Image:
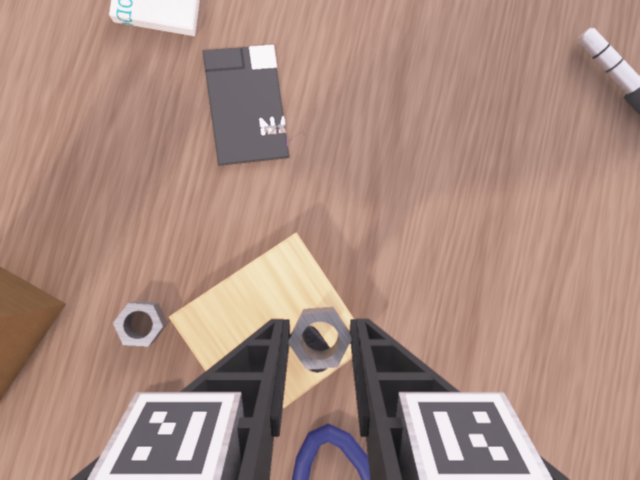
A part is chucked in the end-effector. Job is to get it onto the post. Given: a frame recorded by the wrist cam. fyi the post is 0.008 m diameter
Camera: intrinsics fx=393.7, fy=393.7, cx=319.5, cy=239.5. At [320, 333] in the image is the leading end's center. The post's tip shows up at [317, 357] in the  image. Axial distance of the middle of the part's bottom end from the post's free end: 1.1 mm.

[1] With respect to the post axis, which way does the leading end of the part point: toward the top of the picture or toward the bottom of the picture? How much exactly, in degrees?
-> 4 deg up
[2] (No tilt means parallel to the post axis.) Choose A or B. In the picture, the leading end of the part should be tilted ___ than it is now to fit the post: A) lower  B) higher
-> A
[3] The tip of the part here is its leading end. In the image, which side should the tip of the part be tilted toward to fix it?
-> Left
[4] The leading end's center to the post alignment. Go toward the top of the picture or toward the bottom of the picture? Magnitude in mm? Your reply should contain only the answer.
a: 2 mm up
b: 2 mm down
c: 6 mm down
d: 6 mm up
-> c
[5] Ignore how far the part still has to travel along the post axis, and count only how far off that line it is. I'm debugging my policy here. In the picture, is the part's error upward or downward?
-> Upward
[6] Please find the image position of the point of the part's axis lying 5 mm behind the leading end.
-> [320, 338]
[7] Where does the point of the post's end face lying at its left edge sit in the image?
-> [302, 357]
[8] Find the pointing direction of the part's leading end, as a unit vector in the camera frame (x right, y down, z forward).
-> [0.00, -0.02, 1.00]
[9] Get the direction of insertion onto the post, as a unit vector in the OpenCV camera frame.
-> [-0.13, 0.05, 0.99]
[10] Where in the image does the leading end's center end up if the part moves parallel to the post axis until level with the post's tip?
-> [319, 332]
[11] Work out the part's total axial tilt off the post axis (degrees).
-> 9
